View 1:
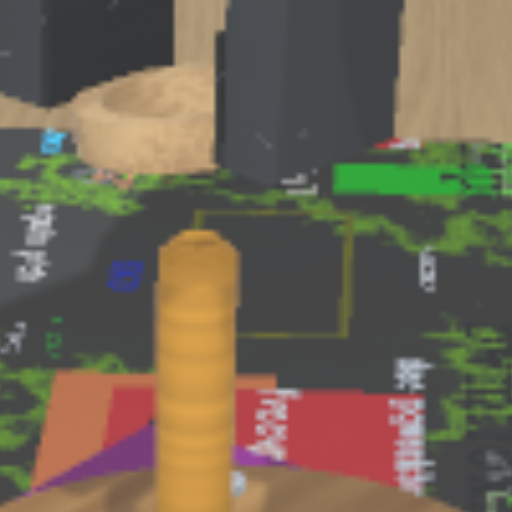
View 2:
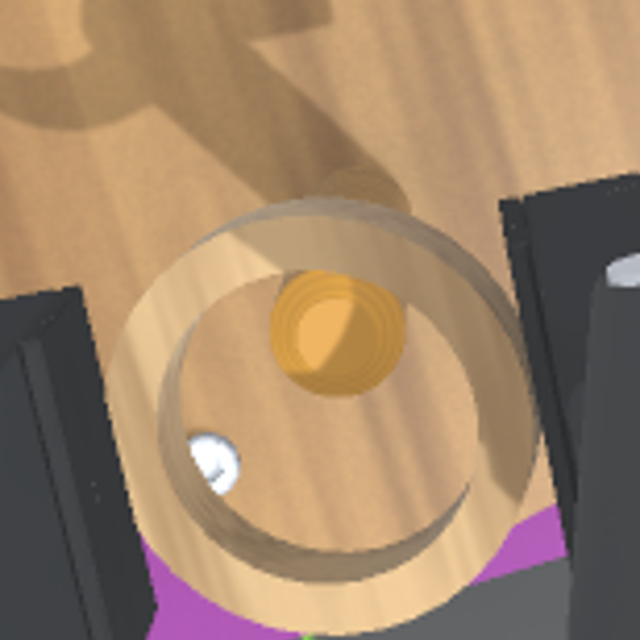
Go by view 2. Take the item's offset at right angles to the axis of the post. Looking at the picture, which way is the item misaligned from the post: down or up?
Down

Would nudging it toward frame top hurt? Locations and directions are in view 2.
No

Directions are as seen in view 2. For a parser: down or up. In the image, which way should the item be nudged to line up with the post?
up

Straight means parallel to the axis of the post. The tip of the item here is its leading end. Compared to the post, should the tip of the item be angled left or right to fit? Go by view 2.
Left.

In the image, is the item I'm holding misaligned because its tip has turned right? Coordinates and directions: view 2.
Yes

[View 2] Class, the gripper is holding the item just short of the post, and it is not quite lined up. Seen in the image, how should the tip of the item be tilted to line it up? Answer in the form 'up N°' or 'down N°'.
down 2°

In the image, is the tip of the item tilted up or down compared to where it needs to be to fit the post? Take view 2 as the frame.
up

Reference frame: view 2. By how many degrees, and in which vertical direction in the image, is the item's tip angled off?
2° up
